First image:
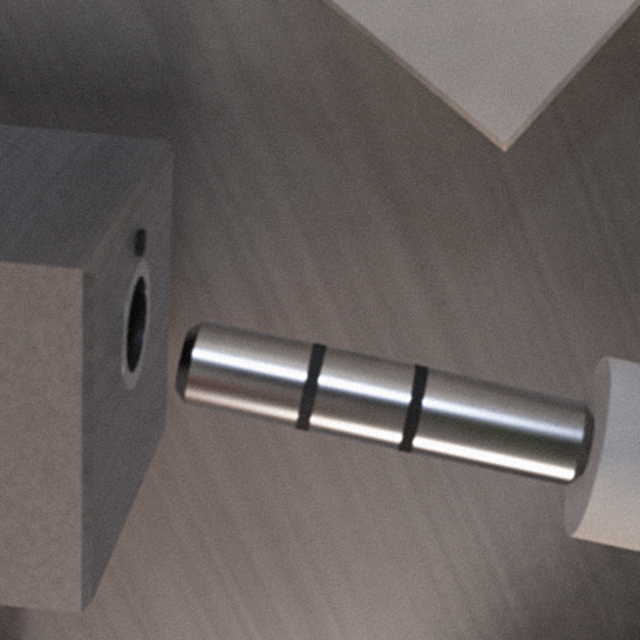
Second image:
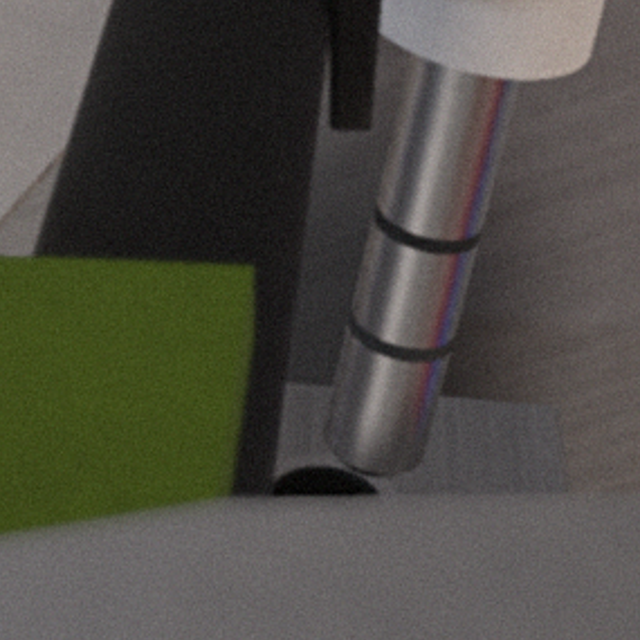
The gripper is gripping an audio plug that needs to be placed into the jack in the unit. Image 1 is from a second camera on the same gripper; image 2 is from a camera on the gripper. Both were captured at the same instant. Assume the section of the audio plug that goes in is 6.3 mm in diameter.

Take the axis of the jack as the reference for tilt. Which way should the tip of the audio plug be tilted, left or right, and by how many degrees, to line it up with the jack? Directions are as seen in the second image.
Right, 7 degrees
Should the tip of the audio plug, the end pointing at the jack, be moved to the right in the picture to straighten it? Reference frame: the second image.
Yes
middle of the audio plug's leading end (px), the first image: [182, 359]
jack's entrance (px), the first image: [136, 324]
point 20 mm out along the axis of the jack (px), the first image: [414, 351]
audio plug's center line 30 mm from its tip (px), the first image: [586, 445]
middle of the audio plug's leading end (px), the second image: [370, 455]
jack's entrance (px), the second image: [325, 499]
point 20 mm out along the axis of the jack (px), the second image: [347, 218]
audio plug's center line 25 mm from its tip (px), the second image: [457, 100]
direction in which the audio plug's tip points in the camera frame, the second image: [-0.15, 0.91, 0.38]
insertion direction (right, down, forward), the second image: [-0.02, 0.93, 0.37]
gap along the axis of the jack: 3.4 mm
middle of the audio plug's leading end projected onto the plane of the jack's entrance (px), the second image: [366, 501]
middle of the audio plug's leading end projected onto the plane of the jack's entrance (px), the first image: [136, 355]
